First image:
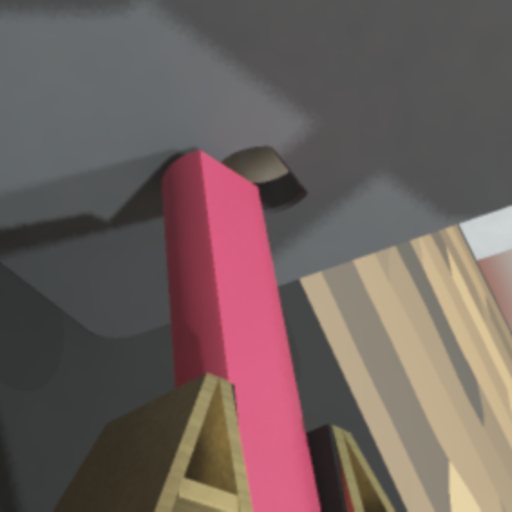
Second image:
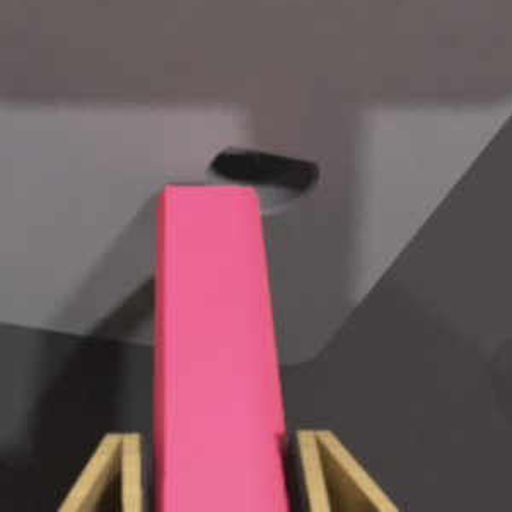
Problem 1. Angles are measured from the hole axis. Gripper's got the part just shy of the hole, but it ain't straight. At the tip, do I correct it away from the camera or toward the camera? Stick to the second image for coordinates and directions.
Toward
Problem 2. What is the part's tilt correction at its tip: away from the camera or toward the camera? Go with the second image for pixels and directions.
The tip needs 4° toward the camera.
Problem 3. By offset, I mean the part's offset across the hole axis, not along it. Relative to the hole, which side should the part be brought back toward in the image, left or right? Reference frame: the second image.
Right
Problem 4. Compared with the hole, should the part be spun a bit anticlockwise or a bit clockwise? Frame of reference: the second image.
clockwise
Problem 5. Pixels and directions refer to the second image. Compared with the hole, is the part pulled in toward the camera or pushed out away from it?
Pushed out
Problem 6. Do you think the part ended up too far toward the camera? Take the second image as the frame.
No
